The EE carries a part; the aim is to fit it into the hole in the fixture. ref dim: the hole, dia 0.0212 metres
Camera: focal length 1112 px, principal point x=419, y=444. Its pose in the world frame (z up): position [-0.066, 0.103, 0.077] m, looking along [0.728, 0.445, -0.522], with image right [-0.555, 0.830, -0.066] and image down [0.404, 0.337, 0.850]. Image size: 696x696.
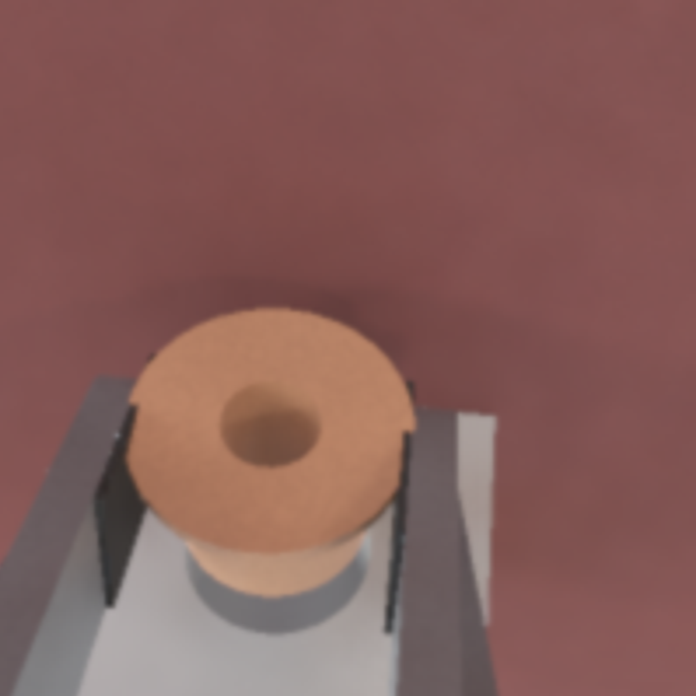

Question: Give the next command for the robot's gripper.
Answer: It's lined up and straight, so guide it straight in.
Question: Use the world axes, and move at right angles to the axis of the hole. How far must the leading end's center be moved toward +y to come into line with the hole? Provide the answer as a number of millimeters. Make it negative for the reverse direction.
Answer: 0.0
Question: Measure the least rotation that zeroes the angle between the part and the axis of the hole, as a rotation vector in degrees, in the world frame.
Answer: [0, 0, 0]
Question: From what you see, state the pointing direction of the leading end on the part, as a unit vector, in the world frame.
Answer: [0.87, 0.49, 0.00]
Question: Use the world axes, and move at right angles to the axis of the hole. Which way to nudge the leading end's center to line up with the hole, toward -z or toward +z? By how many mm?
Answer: 0.0 mm
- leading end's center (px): x=276, y=509
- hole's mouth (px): x=278, y=547
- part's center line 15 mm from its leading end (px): x=271, y=436
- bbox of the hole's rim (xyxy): [184, 467, 370, 634]
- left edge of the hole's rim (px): x=184, y=553
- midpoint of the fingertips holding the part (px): x=282, y=419
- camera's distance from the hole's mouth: 12.9 cm
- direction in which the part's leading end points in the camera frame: [-0.08, 0.52, 0.85]
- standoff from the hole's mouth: 9.3 mm
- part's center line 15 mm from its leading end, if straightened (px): x=271, y=436
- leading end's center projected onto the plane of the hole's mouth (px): x=278, y=547
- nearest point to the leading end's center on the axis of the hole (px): x=276, y=509
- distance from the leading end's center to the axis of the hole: 0.0 mm
